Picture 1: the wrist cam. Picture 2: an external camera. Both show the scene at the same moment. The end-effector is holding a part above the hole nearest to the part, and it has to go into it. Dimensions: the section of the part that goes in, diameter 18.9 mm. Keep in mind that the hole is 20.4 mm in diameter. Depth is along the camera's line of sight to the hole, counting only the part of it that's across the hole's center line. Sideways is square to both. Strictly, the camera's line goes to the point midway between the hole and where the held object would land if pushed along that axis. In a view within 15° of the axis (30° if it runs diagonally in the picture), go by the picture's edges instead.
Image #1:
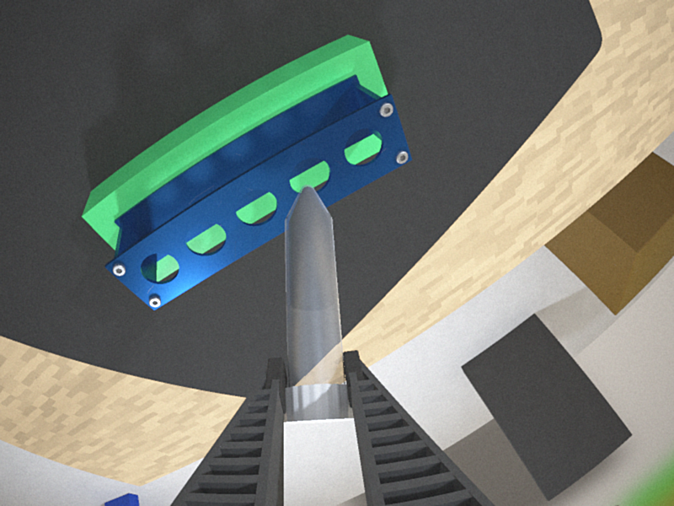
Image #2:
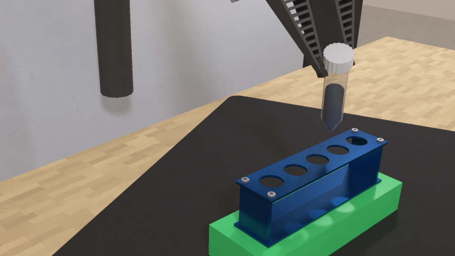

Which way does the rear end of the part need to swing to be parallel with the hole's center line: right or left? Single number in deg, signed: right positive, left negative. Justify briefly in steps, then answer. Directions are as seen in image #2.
Tip at (330, 129)
50 mm back along its center line: (334, 91)
If it were straight, that would be at (336, 76)
The difference has a component of 0.1 px left
At about 1.2 px/mm, that's 0.1 / 1.2 = 0.1 mm
Its rear end leans asin(0.1 / 50) = 0° that way
Answer: 0
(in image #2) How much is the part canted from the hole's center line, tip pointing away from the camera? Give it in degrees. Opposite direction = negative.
+27
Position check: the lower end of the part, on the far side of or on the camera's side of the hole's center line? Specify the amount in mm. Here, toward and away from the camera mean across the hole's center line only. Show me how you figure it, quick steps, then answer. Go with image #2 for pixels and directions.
Image #2: tip at (330, 129), hole at (337, 149)
Image #1: tip at (307, 187), hole at (310, 177)
Let g be the gap along the axis, d the offset away from image #2's camera, and s the offset to the right in image #2
s ≈ -9.0 mm
In image #2 it looks 17.2 mm out along the axis: 0.9 g + 0.44 d = 17.2
In image #1 it looks -3.6 mm across the axis (right is positive): 0.87 d + 0.49 s = -3.6
Solving: g = 18.7 mm, d = 0.9 mm
Answer: Far side, 0.9 mm
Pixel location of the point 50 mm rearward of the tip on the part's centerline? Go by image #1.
(312, 299)
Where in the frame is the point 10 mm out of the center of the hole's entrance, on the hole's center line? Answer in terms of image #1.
(317, 187)
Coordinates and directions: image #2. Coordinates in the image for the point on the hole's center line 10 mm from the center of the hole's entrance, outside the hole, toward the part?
(339, 139)
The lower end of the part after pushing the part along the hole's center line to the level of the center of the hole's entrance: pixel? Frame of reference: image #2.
(328, 147)
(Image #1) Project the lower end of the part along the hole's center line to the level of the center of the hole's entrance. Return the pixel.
(295, 169)
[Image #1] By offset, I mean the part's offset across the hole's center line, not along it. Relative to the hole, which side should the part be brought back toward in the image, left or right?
Right
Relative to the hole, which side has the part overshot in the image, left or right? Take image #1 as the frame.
Left
